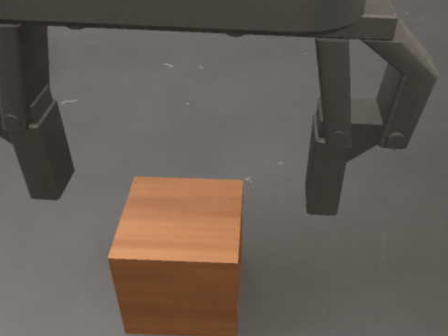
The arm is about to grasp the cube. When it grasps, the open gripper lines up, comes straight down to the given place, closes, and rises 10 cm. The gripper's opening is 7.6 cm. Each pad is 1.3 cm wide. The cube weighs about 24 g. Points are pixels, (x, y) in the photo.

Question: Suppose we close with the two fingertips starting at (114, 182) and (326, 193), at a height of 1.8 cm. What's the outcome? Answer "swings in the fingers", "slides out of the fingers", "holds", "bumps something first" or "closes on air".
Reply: closes on air
